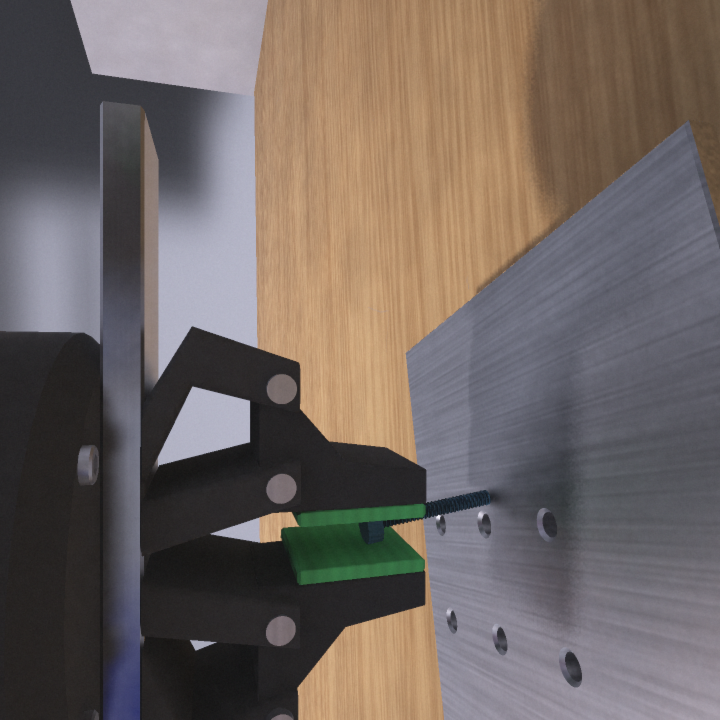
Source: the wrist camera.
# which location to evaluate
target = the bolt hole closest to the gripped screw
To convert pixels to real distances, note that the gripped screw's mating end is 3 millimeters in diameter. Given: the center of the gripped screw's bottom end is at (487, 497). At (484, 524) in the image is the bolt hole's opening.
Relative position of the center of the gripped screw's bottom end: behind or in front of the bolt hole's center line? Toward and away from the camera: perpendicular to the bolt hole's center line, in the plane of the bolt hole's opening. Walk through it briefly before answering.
Tip at (487, 497), bolt hole at (484, 524)
Gap along the axis ≈ 0.3 mm
Pushed straight in, it lands at (488, 496)
Its miss has a component of 8.5 px toward the viewer
Scale that way ≈ 2.47 px/mm
Offset = 8.5 / 2.47 = 3.4 mm
Answer: in front
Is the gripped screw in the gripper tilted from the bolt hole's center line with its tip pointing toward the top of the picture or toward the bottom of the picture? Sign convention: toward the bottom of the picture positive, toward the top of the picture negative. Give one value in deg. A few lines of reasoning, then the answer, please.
Tip at (487, 497)
20 mm back along its center line: (392, 518)
If it were straight, that would be at (391, 504)
The difference has a component of 13.2 px toward the bottom of the picture
At about 5.58 px/mm, that's 13.2 / 5.58 = 2.4 mm
Its back end leans asin(2.4 / 20) = 7° that way, so its tip points toward the top of the picture
Answer: -7
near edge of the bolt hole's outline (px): (489, 524)
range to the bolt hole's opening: 11.4 cm
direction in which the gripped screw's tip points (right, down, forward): [0.95, -0.12, 0.28]
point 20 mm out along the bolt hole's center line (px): (390, 533)
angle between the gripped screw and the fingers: 7 degrees
